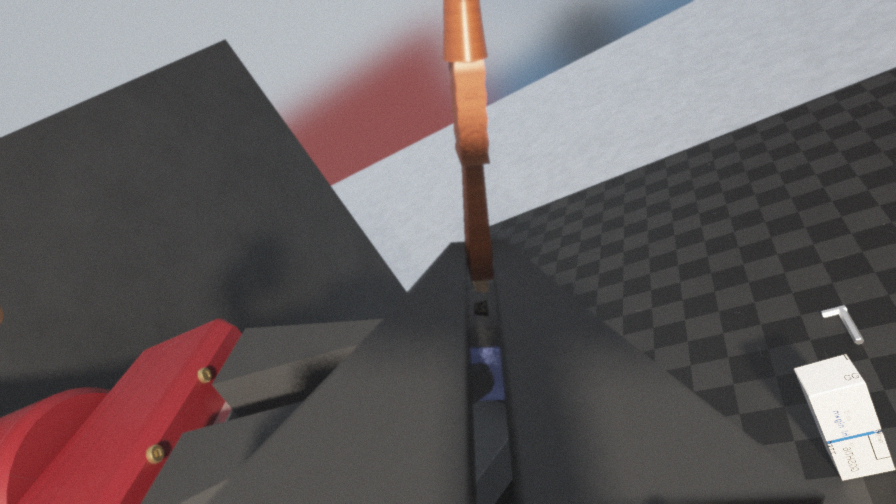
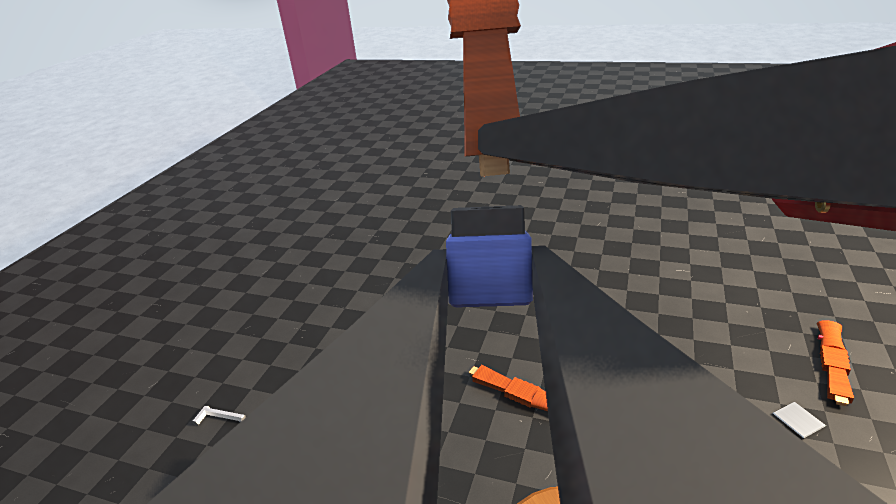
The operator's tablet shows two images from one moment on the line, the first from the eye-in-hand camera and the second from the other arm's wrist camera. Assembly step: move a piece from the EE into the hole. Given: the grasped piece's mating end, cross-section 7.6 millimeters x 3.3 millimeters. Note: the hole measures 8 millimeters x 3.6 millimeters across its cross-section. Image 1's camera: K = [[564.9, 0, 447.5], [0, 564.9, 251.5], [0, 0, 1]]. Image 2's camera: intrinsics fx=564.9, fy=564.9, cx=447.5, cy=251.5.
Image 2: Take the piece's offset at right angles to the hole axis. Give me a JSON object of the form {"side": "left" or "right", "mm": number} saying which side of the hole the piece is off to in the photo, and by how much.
{"side": "right", "mm": 2.5}
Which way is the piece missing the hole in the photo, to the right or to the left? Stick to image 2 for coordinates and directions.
It's missing it to the right.
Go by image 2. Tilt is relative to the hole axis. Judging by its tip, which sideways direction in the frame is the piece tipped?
Right
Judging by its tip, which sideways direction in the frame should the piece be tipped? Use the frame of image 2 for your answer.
Left
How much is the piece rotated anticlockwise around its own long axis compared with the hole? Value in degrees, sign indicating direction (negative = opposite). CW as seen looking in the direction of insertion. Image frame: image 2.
+6
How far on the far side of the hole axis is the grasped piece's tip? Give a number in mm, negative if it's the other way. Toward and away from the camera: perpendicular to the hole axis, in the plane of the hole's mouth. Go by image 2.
+0.3
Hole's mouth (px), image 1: [481, 308]
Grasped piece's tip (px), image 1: [480, 286]
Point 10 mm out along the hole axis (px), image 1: [478, 275]
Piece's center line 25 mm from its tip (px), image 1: [474, 195]
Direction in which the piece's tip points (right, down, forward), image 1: [0.08, 0.91, 0.40]
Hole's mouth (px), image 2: [487, 207]
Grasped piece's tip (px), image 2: [496, 175]
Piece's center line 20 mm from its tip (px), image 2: [489, 94]
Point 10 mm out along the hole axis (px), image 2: [485, 168]
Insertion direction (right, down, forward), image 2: [0.05, 0.99, 0.13]
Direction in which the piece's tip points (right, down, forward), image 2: [0.09, 0.99, 0.13]
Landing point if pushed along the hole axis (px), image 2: [497, 207]
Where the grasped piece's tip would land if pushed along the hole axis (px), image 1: [482, 313]
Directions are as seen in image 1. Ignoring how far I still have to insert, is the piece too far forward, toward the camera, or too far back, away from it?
It's too far forward.
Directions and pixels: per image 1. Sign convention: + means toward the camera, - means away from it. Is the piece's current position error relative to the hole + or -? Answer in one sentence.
The error is +.
